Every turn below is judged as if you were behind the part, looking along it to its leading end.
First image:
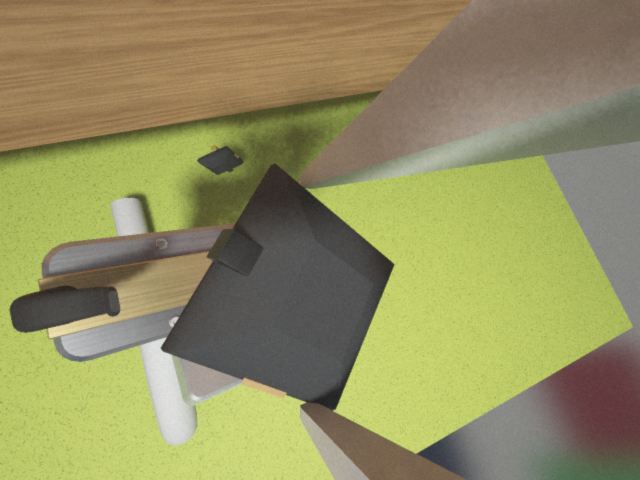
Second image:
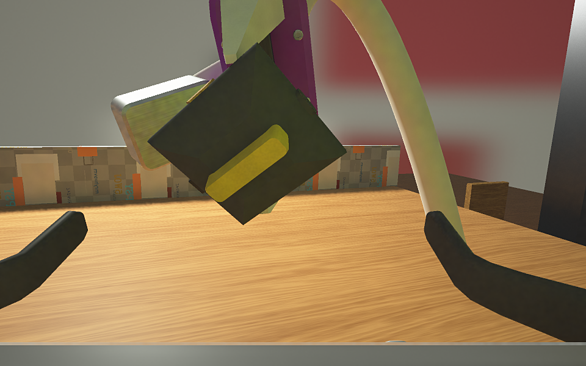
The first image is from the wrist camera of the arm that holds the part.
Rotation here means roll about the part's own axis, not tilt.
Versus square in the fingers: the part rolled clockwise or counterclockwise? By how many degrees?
32 degrees clockwise
